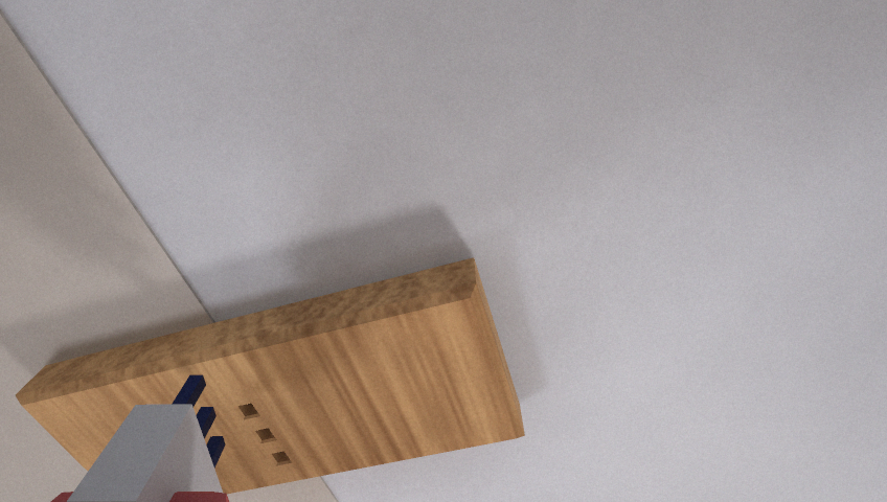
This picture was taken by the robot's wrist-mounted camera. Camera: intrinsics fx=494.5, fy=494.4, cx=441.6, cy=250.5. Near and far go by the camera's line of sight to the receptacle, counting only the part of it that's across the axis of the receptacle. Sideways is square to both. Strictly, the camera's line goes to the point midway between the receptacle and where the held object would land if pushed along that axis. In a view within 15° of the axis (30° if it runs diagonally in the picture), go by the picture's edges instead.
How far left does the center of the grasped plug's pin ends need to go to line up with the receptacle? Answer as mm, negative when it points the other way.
-12.2

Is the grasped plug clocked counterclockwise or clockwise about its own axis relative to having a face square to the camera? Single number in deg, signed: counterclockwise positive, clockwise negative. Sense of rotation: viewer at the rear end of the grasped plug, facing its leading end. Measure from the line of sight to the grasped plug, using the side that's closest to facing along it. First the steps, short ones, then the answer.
Across its leading end, its midline runs from (202, 411) to (214, 411)
Square to the camera, that would run from (202, 409) to (214, 413)
So it's rolled about 32° counterclockwise
Answer: 32

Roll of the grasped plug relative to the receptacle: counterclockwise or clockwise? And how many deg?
clockwise, 16°

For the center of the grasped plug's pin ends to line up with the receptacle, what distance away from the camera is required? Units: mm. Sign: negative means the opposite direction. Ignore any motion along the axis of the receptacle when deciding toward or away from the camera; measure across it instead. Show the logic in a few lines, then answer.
Leading end at (208, 411), receptacle at (264, 435)
Gap along the axis ≈ 9.2 mm
Pushed straight in, it lands at (227, 376)
Its miss has a component of 44.1 px closer to the camera
Scale that way ≈ 3.22 px/mm
Offset = 44.1 / 3.22 = 13.7 mm
Answer: 13.7
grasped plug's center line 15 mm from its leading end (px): (170, 482)
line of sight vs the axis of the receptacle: 53°
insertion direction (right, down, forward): [0.01, -0.50, 0.87]
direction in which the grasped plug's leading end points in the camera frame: [0.00, -0.49, 0.87]
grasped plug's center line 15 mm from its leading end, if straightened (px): (169, 483)
